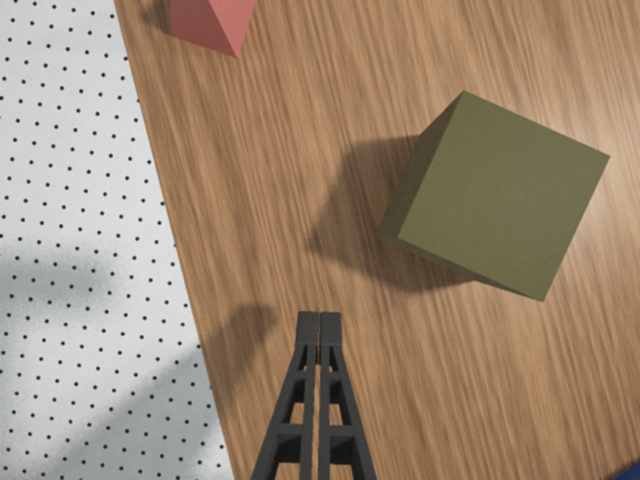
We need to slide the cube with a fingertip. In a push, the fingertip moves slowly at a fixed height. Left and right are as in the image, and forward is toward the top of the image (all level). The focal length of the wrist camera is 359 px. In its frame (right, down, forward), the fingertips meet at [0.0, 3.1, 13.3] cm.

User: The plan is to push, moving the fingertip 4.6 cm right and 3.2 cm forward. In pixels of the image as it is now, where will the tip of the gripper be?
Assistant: [444, 235]

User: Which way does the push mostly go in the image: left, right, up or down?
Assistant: right

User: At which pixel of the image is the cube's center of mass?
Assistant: [470, 203]

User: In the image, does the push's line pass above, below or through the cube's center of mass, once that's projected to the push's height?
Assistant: Through it

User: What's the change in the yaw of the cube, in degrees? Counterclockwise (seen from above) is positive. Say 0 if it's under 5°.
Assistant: 0
